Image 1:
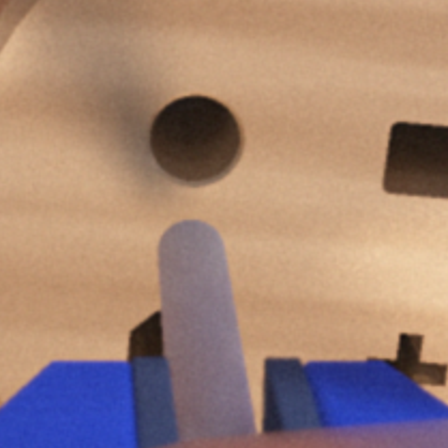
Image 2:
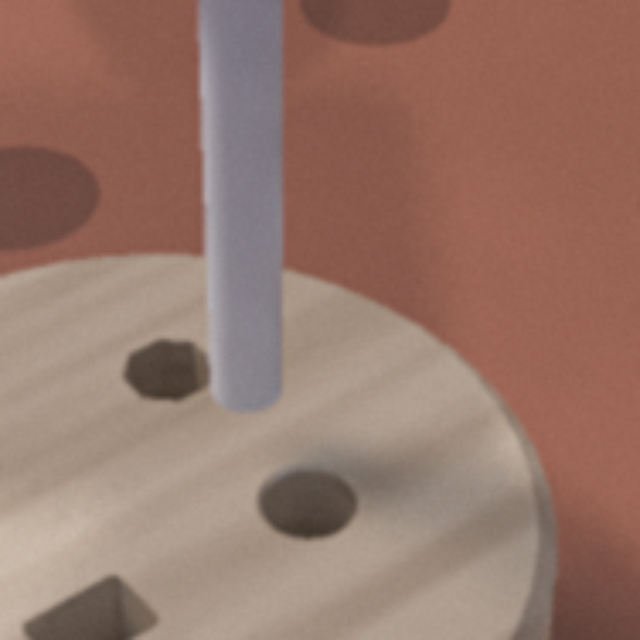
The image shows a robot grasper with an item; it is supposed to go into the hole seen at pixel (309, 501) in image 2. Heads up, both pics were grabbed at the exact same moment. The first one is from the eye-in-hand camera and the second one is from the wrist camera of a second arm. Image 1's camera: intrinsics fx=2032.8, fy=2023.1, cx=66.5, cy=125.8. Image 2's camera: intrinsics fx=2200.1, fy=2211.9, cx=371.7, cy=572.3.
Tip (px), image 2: (246, 388)
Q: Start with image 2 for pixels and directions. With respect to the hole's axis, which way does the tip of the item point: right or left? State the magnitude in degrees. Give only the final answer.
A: Left, 1 degree
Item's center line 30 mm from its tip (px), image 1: (208, 390)
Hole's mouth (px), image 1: (195, 139)
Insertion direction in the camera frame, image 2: [-0.01, 0.67, 0.74]
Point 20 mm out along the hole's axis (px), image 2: (306, 310)
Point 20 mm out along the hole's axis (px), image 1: (210, 212)
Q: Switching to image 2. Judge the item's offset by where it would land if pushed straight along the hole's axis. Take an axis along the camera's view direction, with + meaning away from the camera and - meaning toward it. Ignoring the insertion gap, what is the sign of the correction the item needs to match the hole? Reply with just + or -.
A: -
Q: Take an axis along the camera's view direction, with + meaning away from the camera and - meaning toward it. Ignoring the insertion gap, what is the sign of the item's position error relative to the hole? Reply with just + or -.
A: +
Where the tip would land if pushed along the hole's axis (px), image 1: (186, 226)
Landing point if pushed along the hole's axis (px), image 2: (249, 447)
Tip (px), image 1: (191, 251)
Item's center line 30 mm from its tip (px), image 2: (241, 69)
